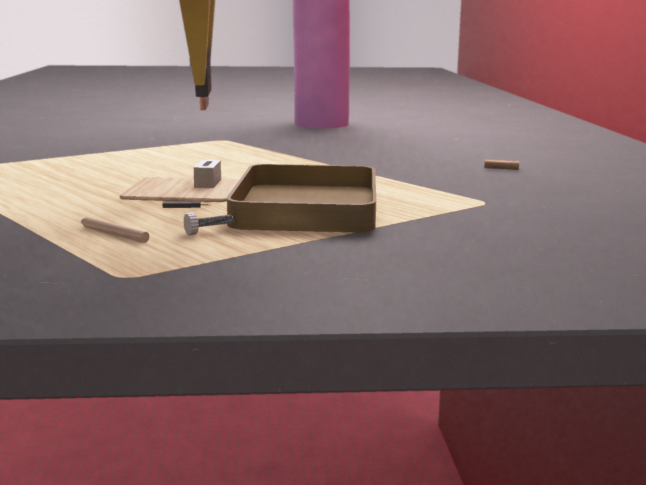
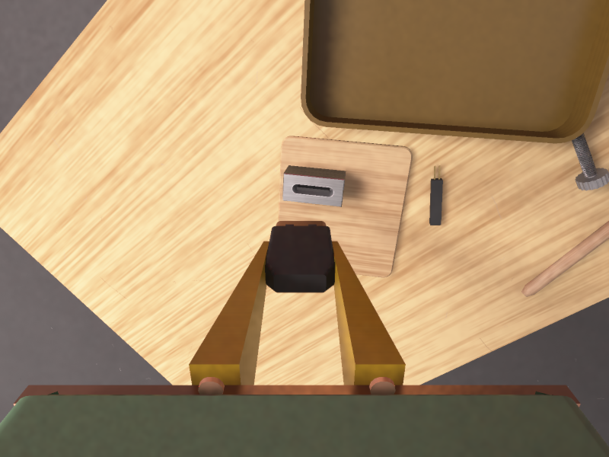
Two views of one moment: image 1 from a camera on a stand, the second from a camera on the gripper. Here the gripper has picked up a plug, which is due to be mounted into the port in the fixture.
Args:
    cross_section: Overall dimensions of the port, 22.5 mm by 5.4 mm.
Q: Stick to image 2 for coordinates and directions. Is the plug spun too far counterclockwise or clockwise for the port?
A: Counterclockwise
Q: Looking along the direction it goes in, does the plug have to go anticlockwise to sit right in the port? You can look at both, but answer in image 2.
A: No
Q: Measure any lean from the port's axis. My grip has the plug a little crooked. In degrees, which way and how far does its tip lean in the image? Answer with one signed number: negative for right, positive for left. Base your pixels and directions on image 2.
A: 7°
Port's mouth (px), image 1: (207, 163)
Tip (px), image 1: (204, 106)
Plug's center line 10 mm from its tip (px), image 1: (203, 94)
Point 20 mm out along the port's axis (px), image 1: (206, 138)
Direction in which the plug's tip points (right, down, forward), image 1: [-0.01, 0.92, 0.40]
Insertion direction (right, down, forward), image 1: [-0.01, 0.96, 0.27]
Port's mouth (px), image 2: (312, 190)
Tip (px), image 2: (301, 225)
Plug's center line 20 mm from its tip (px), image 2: (300, 246)
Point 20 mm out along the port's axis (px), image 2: (308, 203)
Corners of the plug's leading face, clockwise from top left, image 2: (276, 220), (325, 220), (325, 231), (276, 231)
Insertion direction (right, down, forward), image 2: [0.13, -0.40, 0.90]
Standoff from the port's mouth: 45.4 mm
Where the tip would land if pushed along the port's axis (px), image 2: (312, 192)
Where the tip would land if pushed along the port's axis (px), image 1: (205, 163)
